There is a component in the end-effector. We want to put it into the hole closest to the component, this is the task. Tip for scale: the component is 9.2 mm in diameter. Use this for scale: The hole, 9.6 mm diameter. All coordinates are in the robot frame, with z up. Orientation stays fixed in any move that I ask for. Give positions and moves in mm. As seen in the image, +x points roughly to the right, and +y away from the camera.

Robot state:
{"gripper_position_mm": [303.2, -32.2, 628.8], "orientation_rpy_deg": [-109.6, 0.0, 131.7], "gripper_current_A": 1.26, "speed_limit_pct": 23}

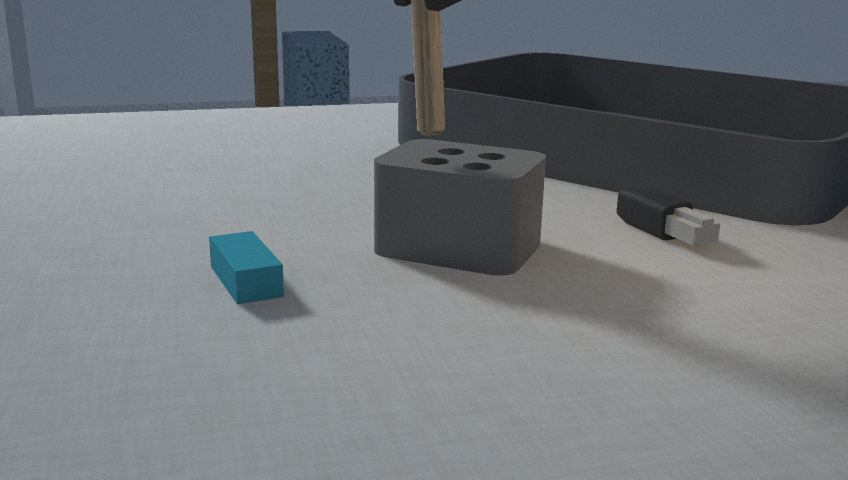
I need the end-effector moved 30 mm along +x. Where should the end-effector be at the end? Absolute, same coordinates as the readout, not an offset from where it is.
[333.2, -32.2, 628.8]
